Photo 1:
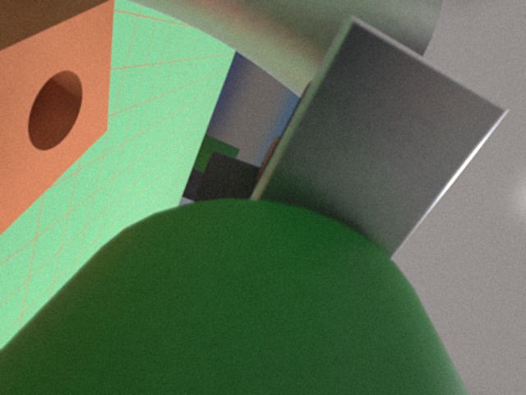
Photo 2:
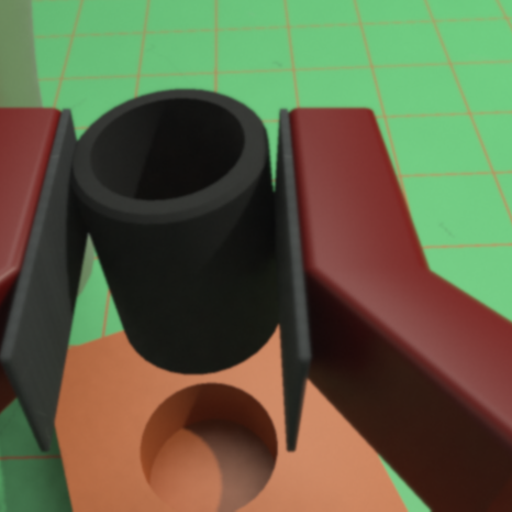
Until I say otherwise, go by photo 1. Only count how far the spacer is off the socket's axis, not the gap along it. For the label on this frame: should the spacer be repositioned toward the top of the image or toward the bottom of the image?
Top
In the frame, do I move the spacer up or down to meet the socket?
up
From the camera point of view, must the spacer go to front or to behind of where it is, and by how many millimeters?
To behind, 1.4 mm
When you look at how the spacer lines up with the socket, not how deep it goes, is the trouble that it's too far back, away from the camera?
No
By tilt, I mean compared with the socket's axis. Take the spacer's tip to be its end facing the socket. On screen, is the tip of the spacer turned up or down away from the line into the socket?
down
